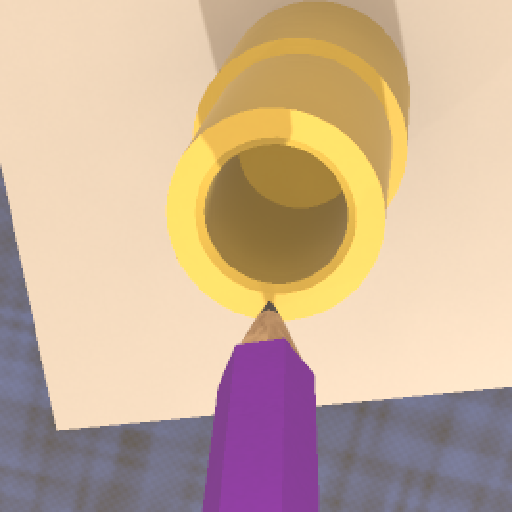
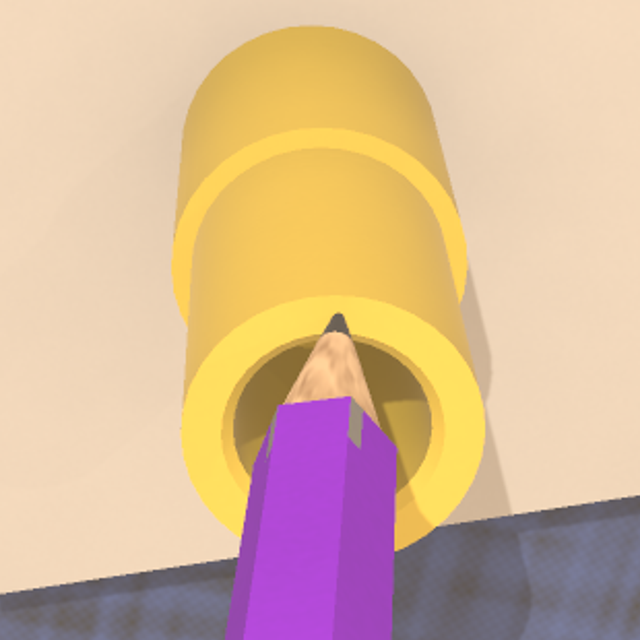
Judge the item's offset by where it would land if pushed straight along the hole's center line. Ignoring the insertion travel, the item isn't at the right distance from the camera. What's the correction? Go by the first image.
Bring it closer to the camera.
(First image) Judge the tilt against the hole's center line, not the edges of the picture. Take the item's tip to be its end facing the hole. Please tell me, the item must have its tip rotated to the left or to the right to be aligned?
To the right.
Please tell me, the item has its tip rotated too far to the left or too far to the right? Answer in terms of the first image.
Too far to the left.
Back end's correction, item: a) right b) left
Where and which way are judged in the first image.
b
